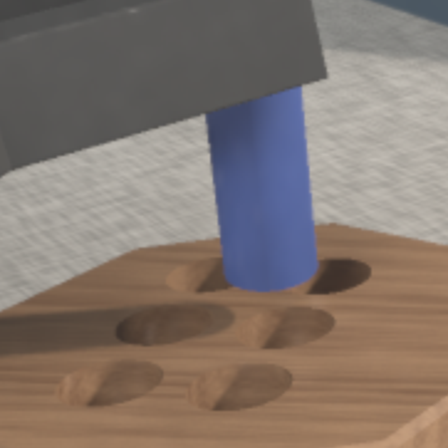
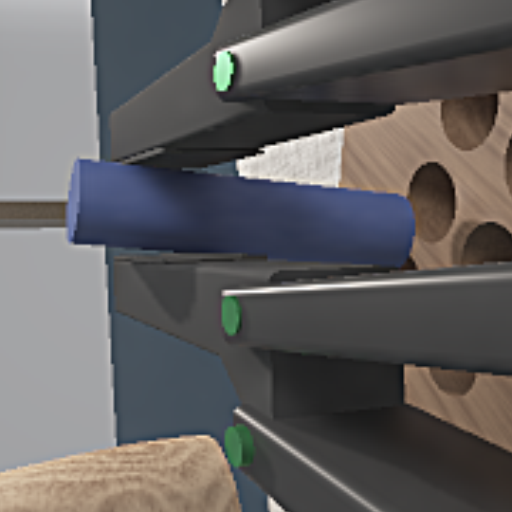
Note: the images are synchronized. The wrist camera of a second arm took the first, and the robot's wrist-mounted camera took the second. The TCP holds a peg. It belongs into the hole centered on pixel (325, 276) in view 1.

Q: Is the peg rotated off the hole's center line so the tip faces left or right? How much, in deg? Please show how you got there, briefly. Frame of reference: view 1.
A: Tip at (271, 269)
20 mm back along its center line: (259, 161)
If it were straight, that would be at (255, 156)
The difference has a component of 4.0 px right
At about 6.32 px/mm, that's 4.0 / 6.32 = 0.6 mm
Its rear end leans asin(0.6 / 20) = 2° that way, so its tip points left
Final answer: 2° left
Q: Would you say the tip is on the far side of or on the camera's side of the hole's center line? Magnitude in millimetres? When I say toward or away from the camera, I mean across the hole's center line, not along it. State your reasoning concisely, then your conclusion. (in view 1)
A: View 1: tip at (271, 269), hole at (325, 276)
View 2: tip at (392, 232), hole at (398, 284)
Let g be the gap along the axis, d the offset away from view 1's camera, and s the offset to the right in view 1
s ≈ -9.0 mm
In view 1 it looks 2.3 mm out along the axis: 0.92 g + 0.38 d + 0.01 s = 2.3
In view 2 it looks -10.4 mm across the axis (down is positive): 0.95 d - 0.32 s = -10.4
Solving: g = 8.4 mm, d = -14.0 mm
Final answer: 14.0 mm to the camera's side
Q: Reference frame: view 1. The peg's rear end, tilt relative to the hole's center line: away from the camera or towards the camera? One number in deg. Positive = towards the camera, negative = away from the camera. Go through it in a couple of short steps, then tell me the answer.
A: If it were straight, the peg would be seen about 68° from end-on
It's seen about 62° from end-on
Its rear end leans 68 - 62 = 6° towards the camera, so its tip points away from the camera
Final answer: +6
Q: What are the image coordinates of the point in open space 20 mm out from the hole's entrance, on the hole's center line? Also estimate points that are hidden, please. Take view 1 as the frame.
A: (312, 171)
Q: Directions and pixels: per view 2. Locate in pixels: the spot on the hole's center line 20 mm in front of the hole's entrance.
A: (313, 288)
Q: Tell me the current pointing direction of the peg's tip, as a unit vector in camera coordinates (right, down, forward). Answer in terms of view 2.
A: [0.97, 0.09, 0.22]
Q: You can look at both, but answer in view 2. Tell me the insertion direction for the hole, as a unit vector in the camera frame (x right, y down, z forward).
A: [0.97, -0.02, 0.23]
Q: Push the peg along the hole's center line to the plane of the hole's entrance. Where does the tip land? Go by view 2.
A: (430, 231)
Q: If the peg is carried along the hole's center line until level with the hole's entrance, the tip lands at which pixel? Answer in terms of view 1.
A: (277, 314)
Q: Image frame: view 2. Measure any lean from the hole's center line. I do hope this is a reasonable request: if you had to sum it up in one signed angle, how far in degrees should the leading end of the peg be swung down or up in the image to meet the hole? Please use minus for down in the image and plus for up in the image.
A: +6°
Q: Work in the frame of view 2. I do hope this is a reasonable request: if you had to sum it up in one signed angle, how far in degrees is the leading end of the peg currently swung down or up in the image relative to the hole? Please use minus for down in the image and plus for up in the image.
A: -6°
